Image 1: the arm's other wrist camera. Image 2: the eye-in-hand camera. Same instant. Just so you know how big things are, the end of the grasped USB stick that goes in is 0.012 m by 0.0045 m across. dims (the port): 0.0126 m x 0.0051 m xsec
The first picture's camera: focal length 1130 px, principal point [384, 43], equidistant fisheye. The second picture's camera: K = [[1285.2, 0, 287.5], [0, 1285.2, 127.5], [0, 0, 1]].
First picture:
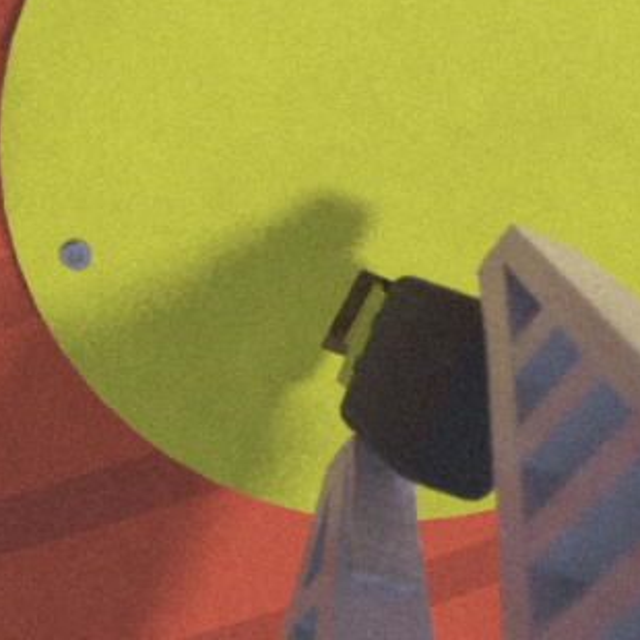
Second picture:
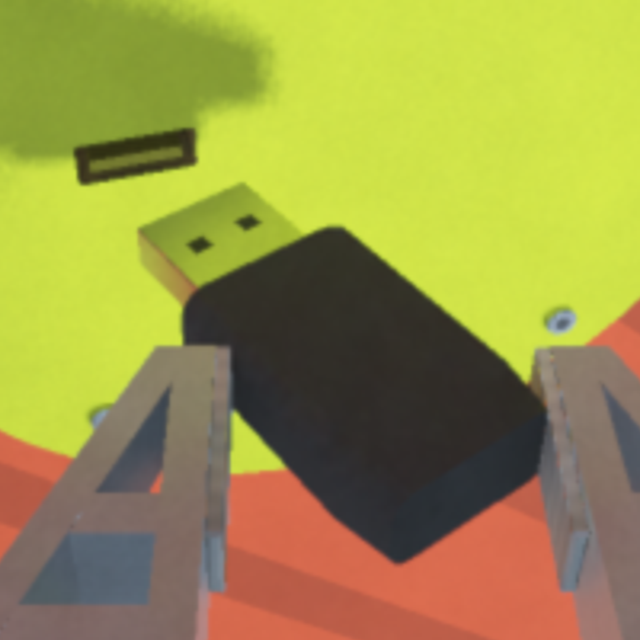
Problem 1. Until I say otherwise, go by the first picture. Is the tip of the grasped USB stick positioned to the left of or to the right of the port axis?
right

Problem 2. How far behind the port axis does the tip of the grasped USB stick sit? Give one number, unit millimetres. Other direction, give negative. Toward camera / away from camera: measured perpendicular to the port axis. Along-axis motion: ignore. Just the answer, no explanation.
-3

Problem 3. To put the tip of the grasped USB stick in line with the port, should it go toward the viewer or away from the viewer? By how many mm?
away, 3 mm

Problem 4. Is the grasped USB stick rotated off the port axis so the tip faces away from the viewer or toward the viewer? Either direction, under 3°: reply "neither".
away

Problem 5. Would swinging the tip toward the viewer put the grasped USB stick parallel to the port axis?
yes

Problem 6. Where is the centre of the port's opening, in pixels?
[357, 315]

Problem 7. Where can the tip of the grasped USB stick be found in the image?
[370, 341]

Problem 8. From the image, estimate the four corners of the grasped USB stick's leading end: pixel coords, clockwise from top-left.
[373, 287], [406, 301], [368, 393], [334, 380]

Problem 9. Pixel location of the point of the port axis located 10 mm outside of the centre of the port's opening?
[367, 352]

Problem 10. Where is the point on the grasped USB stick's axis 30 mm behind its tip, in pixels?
[450, 390]

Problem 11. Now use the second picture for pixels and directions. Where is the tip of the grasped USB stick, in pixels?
[191, 221]

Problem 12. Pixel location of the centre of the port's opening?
[136, 156]

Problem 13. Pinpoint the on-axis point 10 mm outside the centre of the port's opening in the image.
[155, 217]

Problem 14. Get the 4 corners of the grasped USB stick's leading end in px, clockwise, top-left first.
[135, 227], [243, 179], [244, 215], [139, 264]

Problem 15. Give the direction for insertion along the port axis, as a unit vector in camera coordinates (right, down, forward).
[-0.27, -0.57, 0.78]

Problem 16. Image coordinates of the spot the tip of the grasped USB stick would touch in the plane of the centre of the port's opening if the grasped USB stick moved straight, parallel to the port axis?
[164, 140]

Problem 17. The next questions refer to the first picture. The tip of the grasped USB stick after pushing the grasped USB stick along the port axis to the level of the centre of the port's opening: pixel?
[358, 292]

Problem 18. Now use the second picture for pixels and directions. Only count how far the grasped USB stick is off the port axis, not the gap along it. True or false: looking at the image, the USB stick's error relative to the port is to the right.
True

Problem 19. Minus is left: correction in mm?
-3 mm
